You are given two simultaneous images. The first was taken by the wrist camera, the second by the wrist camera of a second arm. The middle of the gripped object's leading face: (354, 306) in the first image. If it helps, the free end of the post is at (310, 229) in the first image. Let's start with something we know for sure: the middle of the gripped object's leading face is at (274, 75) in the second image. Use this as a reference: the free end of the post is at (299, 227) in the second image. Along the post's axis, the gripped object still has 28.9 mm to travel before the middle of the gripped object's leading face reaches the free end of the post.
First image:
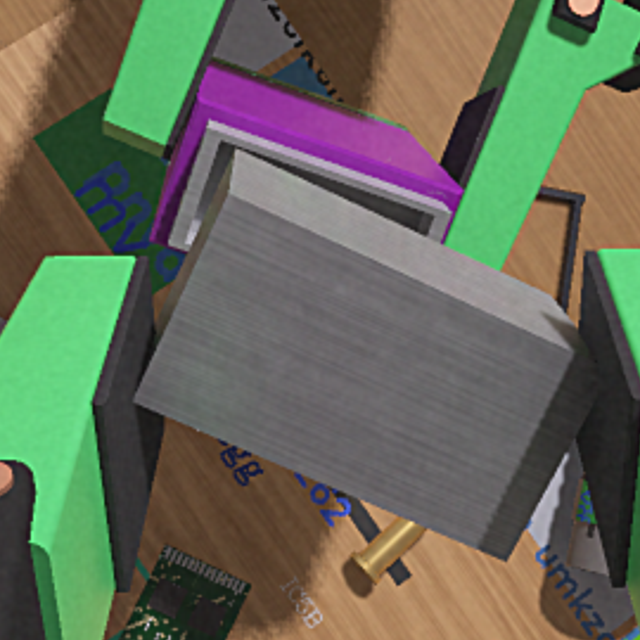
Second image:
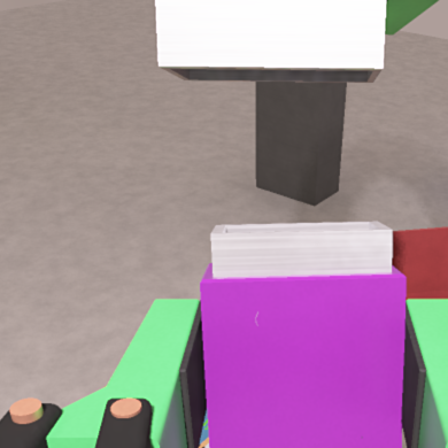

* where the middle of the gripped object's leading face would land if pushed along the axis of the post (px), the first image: (335, 252)
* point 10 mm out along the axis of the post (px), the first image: (315, 245)
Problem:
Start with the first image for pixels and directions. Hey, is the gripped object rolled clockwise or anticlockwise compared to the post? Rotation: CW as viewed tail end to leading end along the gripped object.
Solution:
clockwise
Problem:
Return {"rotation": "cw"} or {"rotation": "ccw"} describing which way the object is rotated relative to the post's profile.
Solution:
{"rotation": "cw"}
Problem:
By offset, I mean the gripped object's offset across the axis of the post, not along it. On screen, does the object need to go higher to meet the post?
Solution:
Yes
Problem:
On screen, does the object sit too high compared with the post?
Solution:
No
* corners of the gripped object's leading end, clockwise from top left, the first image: (235, 147), (549, 294), (464, 455), (156, 319)
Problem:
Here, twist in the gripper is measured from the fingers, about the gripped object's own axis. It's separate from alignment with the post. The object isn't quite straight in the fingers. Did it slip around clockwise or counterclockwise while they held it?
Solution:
It slipped around clockwise, 27 degrees.
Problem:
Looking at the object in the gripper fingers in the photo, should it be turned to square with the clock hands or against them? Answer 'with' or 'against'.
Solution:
against
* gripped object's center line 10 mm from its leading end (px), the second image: (274, 19)
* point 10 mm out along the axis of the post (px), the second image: (298, 176)
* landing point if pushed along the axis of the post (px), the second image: (278, 226)
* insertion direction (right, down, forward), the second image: [0.02, 0.96, 0.27]
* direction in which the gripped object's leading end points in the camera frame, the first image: [-0.05, -0.26, 0.96]
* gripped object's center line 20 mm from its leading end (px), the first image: (366, 355)
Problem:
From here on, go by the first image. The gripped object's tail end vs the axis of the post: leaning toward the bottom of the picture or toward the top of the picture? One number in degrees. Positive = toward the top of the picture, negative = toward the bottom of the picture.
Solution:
+1
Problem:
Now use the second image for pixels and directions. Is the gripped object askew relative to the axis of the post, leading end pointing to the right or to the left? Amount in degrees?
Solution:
2° left
